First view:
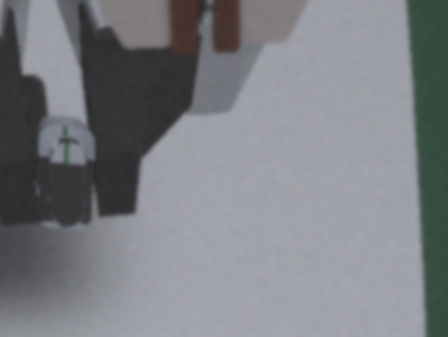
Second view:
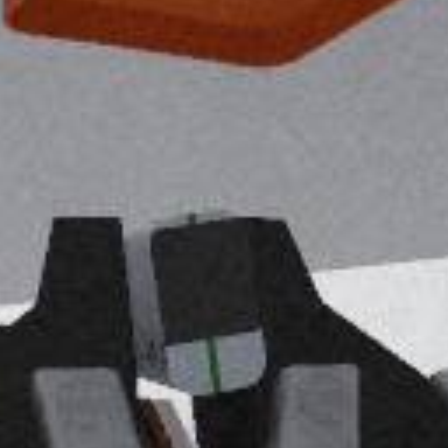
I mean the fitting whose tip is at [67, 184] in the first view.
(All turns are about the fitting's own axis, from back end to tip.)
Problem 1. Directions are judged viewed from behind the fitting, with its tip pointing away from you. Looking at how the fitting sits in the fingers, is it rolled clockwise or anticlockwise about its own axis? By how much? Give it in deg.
Anticlockwise, 9°
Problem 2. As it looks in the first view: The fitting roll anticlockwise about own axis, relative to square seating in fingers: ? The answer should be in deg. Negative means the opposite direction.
-9
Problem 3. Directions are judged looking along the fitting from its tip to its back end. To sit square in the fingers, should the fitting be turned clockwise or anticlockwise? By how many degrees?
Anticlockwise, 9°
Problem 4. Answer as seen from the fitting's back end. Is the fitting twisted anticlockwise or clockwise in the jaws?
Anticlockwise
